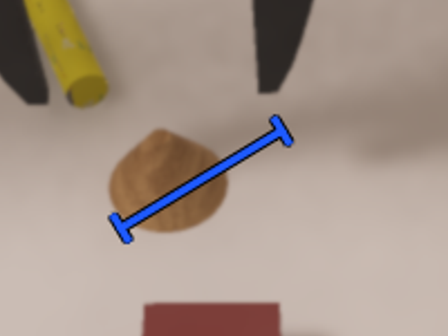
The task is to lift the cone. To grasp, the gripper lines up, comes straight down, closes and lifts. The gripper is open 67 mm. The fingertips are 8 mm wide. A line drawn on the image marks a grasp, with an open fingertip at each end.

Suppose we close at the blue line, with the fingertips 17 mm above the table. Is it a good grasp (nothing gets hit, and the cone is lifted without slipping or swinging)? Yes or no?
No
